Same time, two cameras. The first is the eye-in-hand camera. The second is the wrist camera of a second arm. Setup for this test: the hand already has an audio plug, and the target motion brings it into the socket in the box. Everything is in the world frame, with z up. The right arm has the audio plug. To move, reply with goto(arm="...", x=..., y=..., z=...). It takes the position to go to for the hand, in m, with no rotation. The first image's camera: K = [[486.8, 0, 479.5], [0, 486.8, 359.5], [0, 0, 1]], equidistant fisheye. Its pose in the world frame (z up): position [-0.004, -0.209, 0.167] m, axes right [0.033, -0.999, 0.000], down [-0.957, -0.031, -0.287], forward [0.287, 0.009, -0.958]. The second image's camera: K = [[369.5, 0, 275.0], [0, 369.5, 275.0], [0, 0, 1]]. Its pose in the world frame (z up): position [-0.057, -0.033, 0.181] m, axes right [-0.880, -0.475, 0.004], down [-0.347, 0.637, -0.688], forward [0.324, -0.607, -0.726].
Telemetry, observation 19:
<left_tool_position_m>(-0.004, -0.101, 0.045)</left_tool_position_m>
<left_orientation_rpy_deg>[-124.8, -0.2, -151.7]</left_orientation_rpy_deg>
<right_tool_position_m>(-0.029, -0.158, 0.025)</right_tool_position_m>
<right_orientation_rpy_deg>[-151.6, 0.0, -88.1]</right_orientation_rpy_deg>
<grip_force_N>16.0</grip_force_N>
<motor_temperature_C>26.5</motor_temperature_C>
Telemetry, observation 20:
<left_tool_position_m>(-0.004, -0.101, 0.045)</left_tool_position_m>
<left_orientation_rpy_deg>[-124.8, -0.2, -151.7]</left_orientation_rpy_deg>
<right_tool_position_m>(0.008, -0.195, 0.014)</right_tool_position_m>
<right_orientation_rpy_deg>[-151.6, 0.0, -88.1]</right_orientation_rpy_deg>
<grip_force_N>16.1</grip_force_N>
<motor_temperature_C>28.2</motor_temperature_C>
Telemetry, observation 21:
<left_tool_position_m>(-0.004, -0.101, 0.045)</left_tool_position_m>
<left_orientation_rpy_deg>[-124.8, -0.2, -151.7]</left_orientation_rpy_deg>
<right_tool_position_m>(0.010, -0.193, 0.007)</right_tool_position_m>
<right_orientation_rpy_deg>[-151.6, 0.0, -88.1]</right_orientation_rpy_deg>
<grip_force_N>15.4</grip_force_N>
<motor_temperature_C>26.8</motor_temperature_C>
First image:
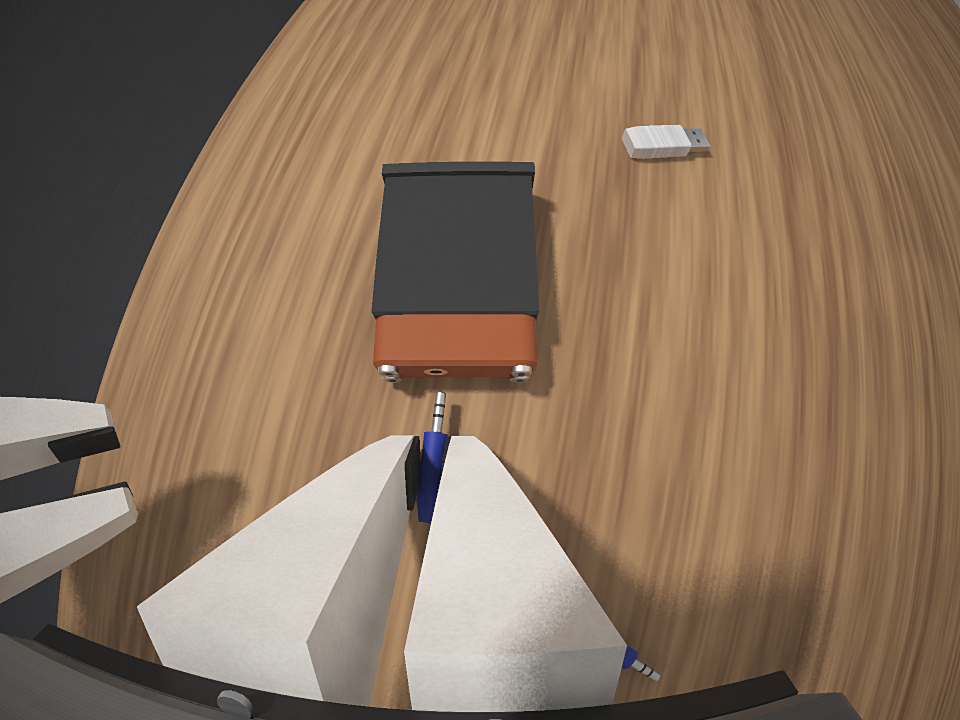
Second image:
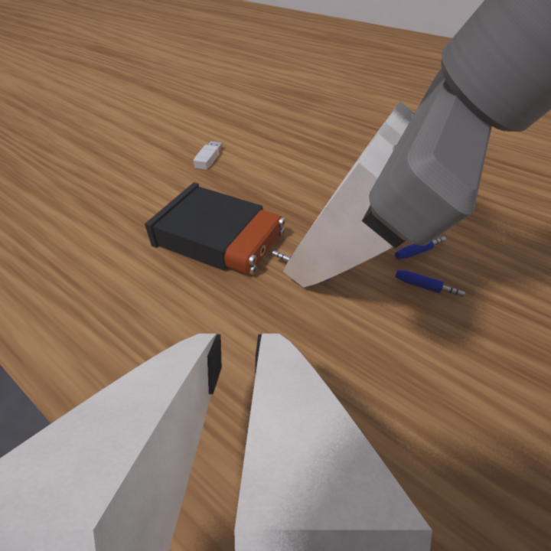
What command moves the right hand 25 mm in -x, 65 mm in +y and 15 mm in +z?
goto(arm="right", x=-0.015, y=-0.128, z=0.022)

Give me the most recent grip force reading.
15.4 N

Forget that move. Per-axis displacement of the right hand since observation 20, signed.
(0.002, 0.002, -0.007)

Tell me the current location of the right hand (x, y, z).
(0.010, -0.193, 0.007)
